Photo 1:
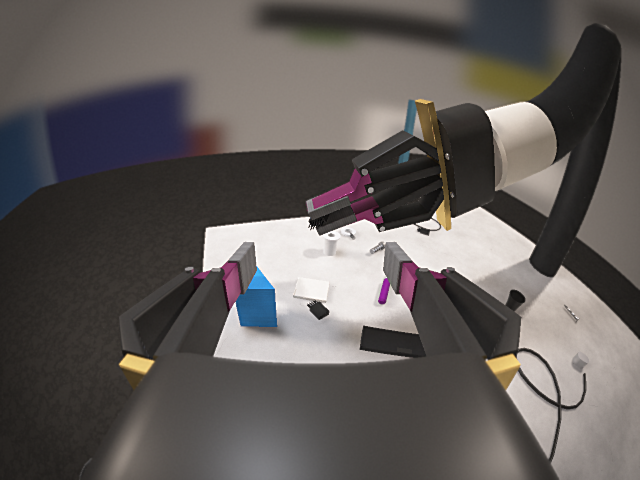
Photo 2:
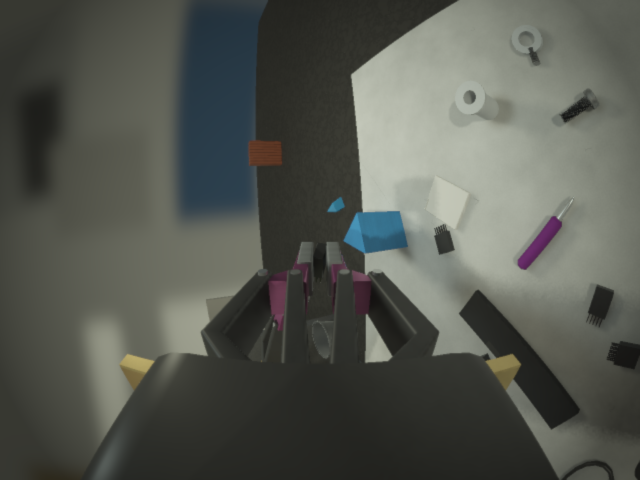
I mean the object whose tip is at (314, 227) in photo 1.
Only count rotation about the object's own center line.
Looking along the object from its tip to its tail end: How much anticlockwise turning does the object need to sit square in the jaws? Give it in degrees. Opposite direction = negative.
-11
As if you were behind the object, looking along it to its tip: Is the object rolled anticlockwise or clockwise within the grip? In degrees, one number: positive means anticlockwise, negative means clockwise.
-11
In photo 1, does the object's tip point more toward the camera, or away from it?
Toward
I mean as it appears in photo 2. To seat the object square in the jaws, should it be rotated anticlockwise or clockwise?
Anticlockwise
